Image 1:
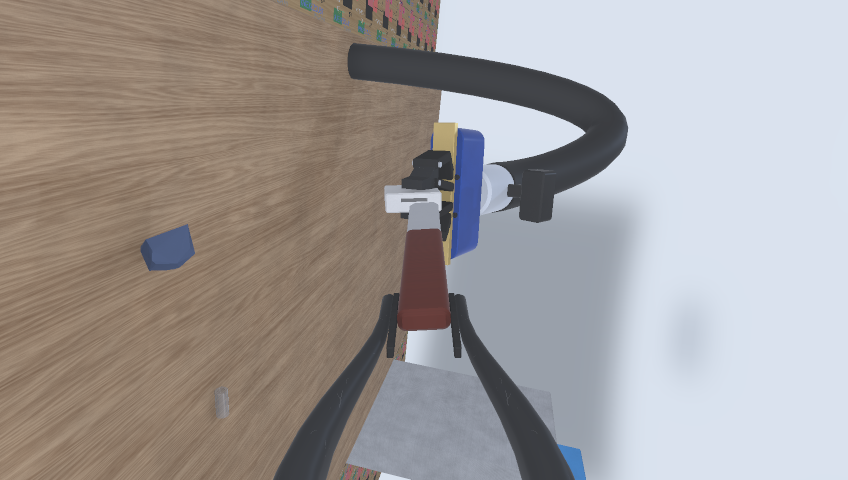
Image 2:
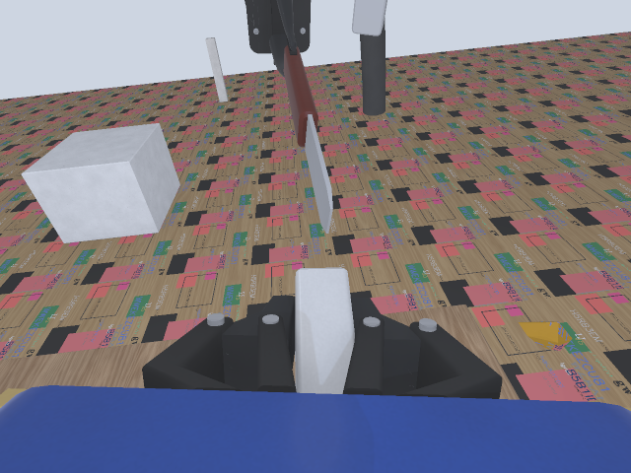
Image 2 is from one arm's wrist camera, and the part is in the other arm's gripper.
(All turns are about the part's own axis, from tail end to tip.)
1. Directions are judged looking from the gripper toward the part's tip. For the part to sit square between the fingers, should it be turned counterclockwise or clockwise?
clockwise
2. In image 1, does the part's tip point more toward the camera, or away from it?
away
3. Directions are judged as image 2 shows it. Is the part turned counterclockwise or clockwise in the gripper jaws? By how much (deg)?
clockwise, 3.4°
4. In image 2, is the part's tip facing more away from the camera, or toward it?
toward
